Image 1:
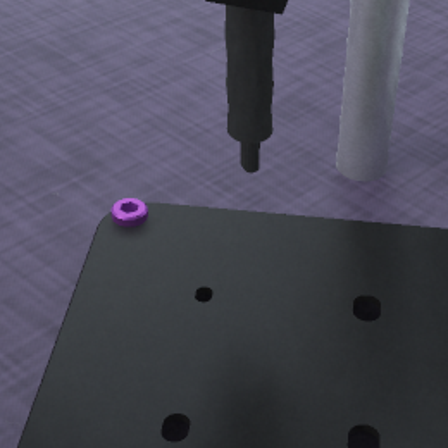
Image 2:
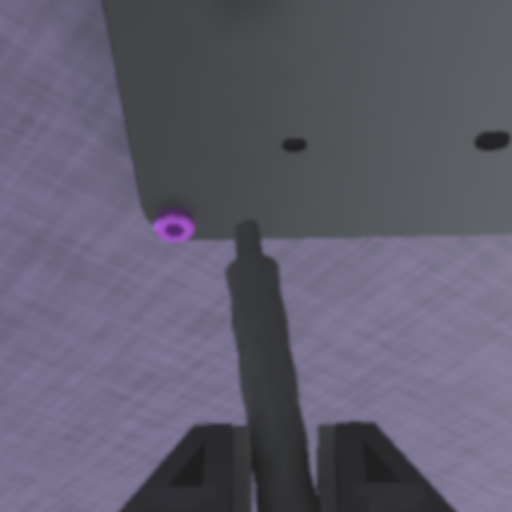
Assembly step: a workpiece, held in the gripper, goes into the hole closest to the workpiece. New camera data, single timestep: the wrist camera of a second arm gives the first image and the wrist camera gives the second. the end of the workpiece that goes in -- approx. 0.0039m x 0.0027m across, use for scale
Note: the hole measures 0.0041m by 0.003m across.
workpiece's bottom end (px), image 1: [250, 165]
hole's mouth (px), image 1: [203, 294]
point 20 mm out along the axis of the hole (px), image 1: [202, 204]
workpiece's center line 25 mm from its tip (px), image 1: [249, 38]
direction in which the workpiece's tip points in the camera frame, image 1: [-0.10, 0.65, 0.75]
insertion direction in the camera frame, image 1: [-0.11, 0.74, 0.67]
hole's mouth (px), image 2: [294, 145]
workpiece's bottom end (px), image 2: [245, 227]
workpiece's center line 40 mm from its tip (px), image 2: [283, 479]
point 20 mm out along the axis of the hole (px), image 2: [297, 241]
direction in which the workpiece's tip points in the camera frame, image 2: [-0.12, -0.86, 0.50]
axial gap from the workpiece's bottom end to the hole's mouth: 23.4 mm
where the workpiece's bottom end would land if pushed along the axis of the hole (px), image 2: [246, 111]
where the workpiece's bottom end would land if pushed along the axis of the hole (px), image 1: [247, 271]
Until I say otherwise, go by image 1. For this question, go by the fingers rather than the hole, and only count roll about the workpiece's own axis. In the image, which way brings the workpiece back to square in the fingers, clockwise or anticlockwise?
clockwise
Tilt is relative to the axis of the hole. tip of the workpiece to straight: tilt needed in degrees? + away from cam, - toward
-7°
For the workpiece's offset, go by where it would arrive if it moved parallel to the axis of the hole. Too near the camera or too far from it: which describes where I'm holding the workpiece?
Too far from it.
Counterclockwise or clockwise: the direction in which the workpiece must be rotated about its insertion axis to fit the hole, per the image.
clockwise
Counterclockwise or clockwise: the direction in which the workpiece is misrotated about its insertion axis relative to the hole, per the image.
counterclockwise
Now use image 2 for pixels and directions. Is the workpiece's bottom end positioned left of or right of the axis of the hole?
left
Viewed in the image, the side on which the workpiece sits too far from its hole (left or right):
Left
